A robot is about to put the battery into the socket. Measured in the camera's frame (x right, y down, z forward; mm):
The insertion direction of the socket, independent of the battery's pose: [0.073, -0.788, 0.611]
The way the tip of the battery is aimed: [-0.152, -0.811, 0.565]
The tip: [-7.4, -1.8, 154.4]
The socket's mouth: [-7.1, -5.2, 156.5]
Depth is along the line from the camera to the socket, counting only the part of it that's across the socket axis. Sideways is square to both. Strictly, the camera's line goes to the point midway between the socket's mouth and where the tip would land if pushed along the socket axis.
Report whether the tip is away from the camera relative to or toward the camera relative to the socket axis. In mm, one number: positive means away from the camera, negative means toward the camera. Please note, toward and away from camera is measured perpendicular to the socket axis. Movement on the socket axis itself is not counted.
0.4
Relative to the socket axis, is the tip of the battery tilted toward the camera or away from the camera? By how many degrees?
1.4° toward
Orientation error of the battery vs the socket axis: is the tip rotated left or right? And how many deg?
13.2° left
